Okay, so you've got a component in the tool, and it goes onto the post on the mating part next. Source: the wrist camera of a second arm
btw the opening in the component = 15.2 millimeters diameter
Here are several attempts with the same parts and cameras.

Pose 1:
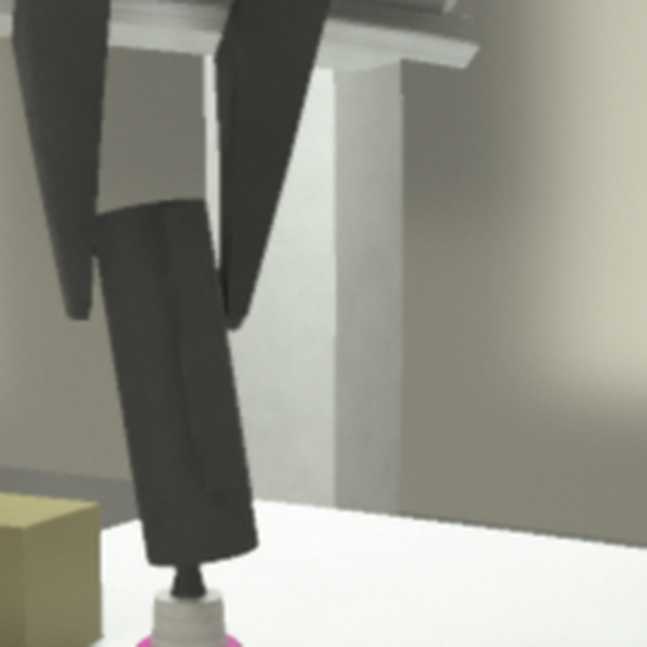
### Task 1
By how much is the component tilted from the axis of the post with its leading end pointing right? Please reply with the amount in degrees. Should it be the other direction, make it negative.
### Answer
8
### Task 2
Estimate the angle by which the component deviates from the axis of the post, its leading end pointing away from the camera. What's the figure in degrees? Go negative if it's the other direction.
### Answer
-4
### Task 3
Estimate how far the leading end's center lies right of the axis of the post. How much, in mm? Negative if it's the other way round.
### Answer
2.6
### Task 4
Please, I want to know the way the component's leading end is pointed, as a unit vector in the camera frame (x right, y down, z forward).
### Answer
[0.16, 0.97, 0.20]
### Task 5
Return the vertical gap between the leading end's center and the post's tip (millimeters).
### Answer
4.5 mm

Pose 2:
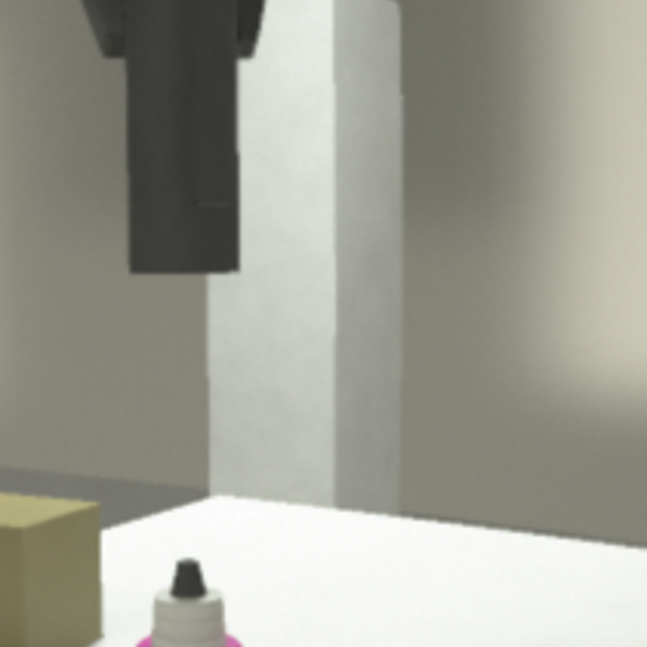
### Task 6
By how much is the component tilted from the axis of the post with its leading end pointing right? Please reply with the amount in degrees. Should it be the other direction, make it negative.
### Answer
0
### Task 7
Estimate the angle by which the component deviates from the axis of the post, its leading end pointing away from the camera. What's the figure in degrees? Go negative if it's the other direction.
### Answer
0
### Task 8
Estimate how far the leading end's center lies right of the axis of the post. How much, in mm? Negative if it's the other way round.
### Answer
0.0
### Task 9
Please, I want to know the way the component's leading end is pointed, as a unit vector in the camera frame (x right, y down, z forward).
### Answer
[0.01, 0.96, 0.26]
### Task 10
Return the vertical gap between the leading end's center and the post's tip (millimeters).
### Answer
49.5 mm

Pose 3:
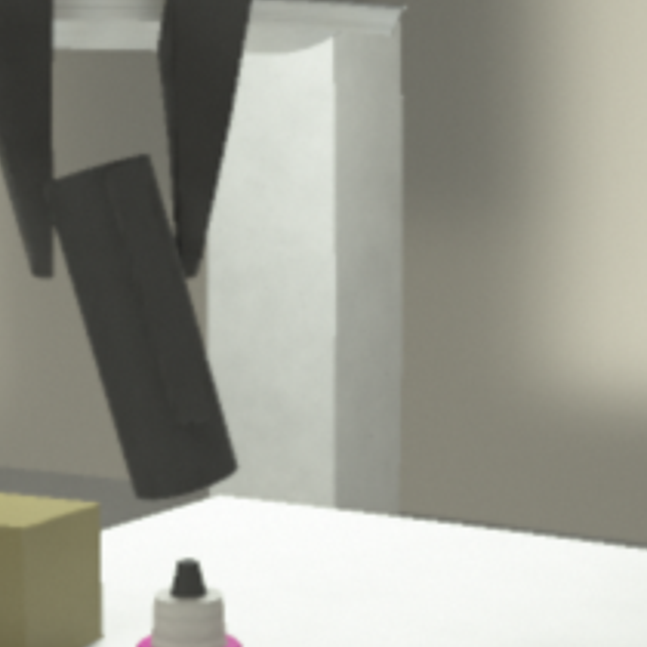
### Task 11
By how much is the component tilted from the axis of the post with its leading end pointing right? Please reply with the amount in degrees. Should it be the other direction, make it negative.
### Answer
15
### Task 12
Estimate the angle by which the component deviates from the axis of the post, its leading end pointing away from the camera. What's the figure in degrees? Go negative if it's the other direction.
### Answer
2
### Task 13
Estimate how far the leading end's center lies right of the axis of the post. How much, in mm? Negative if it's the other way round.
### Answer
0.0
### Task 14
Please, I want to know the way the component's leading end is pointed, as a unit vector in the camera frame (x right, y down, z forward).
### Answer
[0.27, 0.92, 0.29]
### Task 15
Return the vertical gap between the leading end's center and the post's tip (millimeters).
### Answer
13.3 mm

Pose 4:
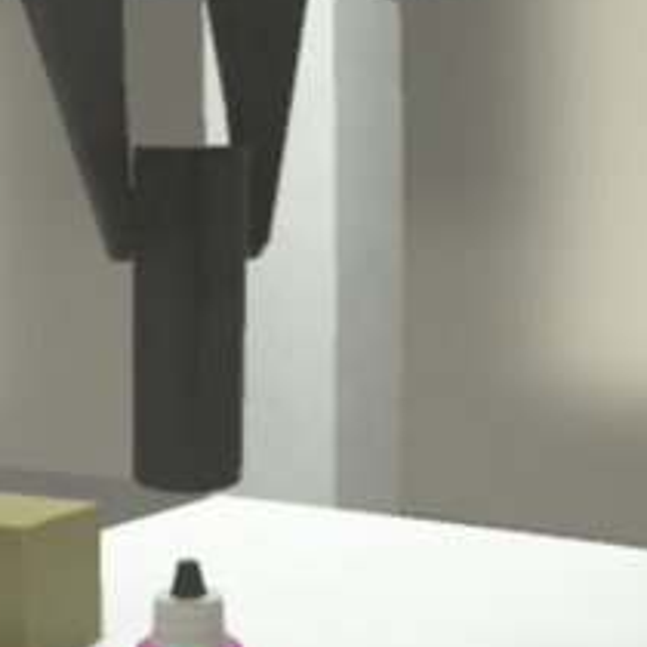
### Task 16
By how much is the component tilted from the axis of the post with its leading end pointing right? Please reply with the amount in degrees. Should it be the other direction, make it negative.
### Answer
-1
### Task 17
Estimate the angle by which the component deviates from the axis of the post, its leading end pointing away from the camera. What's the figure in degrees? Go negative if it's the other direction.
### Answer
7
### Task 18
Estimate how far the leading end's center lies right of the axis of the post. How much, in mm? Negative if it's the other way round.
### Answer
0.0
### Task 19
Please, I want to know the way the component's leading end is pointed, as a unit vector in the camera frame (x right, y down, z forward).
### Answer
[-0.01, 0.93, 0.37]
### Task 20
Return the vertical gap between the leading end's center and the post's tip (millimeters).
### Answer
14.7 mm

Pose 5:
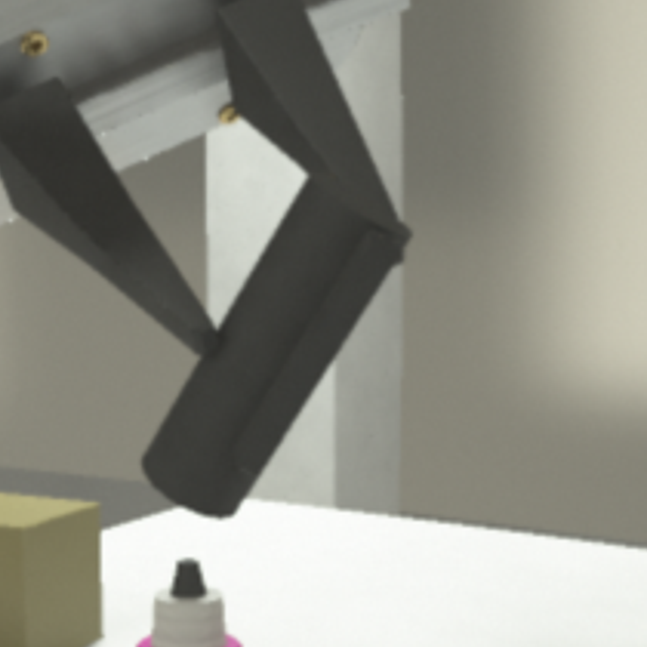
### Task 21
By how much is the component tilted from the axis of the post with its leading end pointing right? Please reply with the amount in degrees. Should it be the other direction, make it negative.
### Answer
-29
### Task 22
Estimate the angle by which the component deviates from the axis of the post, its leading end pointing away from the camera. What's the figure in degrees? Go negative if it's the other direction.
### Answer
17
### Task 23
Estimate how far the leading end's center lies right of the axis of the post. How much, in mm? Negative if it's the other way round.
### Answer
0.3
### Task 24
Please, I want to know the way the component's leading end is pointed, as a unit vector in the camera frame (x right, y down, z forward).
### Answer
[-0.47, 0.74, 0.48]
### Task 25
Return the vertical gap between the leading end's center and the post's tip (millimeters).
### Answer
13.6 mm

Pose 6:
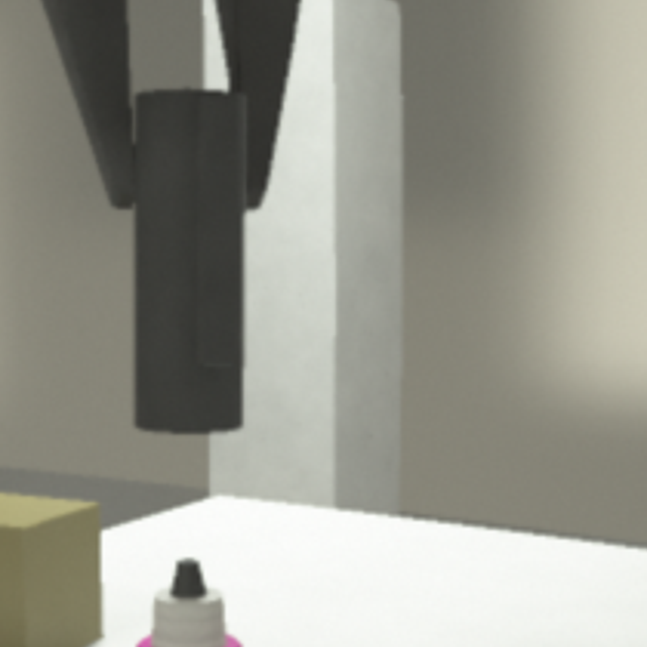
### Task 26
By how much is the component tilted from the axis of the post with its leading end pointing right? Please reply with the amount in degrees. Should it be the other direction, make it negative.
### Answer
-1
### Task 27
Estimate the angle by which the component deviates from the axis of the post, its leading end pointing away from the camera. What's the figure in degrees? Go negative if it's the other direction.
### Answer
0
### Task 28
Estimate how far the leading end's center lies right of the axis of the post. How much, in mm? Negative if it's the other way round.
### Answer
0.3
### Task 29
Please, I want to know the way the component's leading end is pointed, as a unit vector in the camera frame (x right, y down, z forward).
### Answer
[0.00, 0.96, 0.27]
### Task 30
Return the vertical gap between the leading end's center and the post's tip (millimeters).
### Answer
23.5 mm

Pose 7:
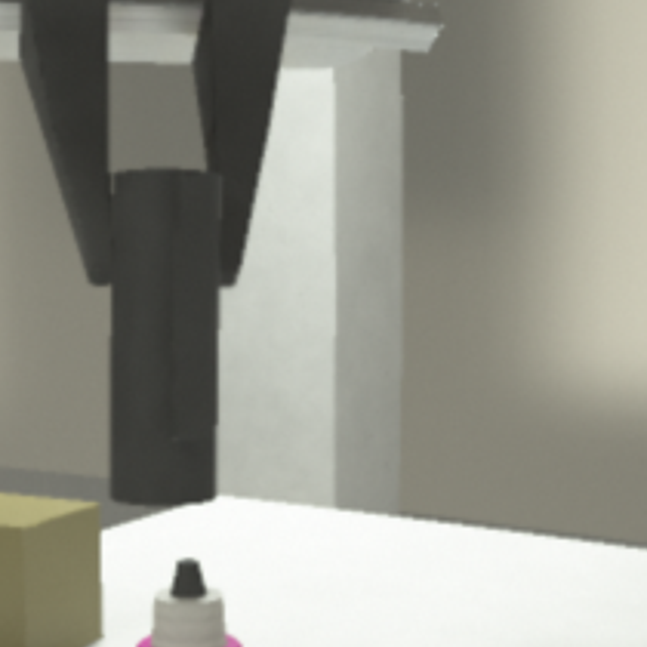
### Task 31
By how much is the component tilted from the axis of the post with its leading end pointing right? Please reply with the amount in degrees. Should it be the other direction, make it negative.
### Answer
-2
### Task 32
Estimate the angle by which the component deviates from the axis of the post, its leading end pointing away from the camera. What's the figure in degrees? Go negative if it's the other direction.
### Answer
-3
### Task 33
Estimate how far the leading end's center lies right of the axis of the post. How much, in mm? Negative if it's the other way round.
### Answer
-4.3
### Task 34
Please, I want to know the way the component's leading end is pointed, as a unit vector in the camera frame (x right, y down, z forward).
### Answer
[-0.01, 0.98, 0.21]
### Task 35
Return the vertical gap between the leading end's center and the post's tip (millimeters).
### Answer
10.4 mm

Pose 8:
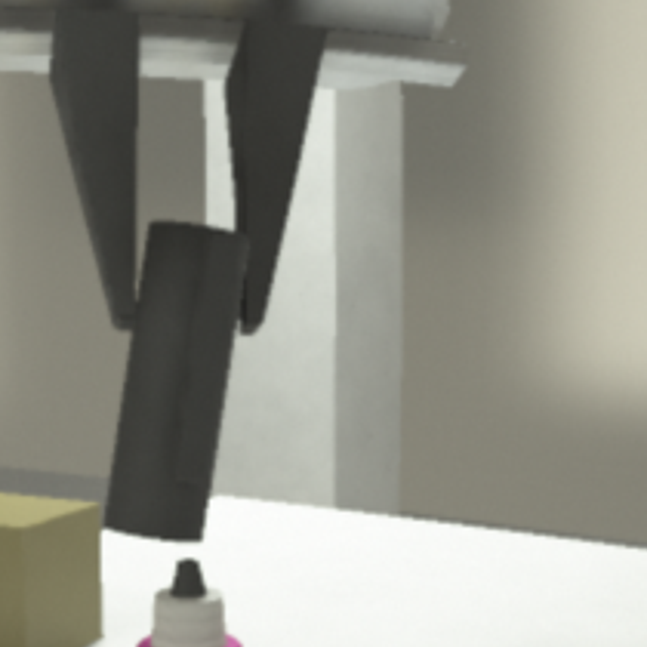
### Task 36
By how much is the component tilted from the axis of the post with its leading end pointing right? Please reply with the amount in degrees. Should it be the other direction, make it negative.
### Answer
-9
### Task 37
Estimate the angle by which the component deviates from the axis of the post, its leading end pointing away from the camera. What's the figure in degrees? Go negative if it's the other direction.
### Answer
-7
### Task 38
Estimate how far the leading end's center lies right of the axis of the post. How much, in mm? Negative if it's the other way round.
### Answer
-6.2
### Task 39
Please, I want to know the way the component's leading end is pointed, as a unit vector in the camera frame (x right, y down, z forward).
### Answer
[-0.15, 0.98, 0.15]
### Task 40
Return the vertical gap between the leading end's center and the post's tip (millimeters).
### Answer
2.0 mm
